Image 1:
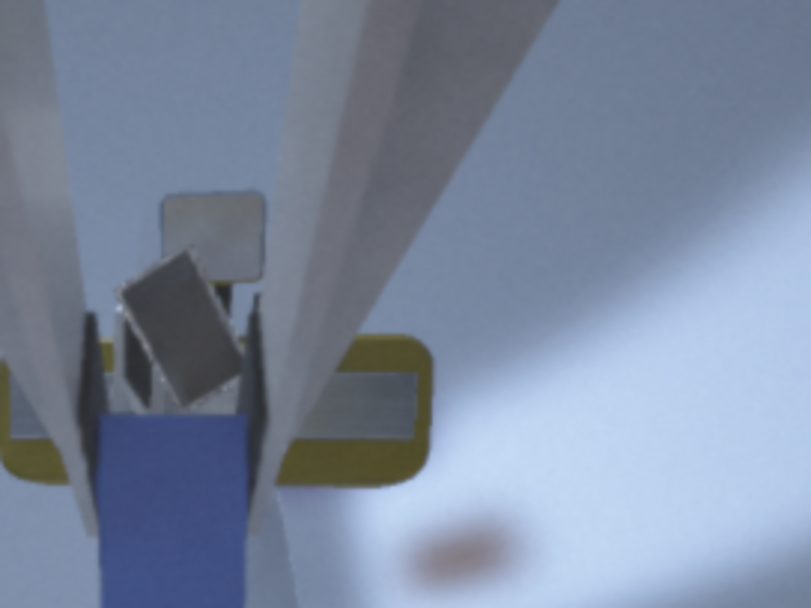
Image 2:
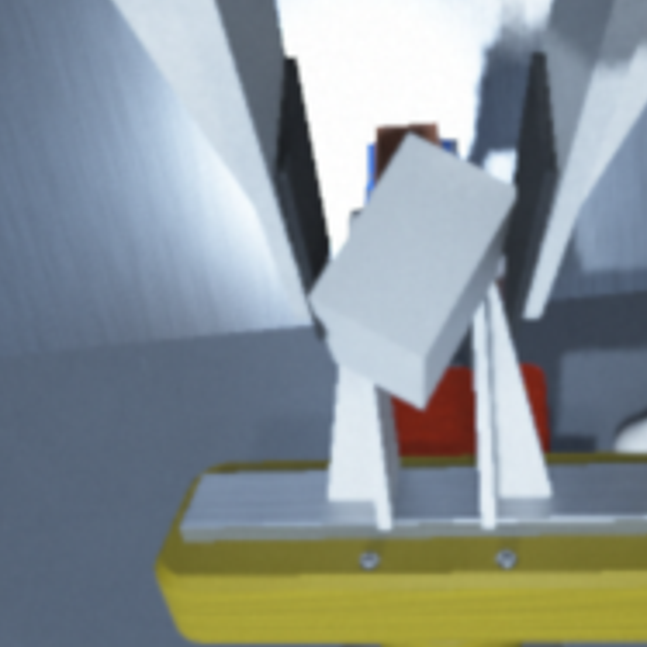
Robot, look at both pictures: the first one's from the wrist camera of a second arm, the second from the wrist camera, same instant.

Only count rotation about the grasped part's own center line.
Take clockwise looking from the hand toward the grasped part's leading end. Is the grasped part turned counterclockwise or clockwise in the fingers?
Clockwise
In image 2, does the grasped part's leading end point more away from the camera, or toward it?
Away
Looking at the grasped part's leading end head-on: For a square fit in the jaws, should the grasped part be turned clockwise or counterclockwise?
Clockwise
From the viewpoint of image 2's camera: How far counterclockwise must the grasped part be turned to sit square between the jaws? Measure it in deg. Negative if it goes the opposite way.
29
